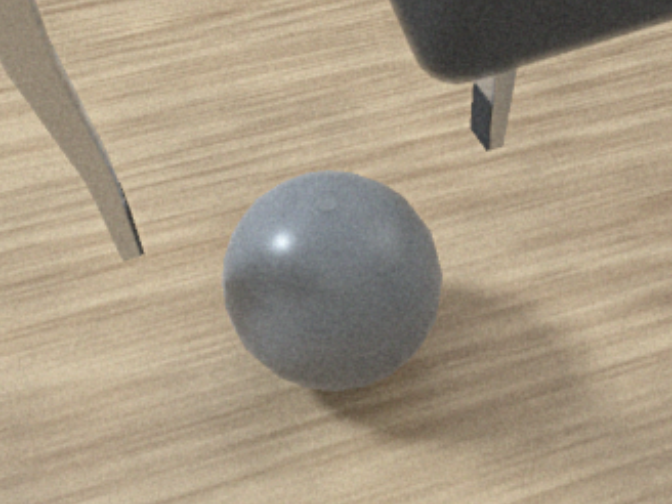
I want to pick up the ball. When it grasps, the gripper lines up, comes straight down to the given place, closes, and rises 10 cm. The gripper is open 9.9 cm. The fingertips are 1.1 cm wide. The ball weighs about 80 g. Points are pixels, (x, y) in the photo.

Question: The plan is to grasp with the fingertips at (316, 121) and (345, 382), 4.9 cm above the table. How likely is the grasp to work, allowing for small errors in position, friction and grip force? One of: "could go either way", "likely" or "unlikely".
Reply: could go either way
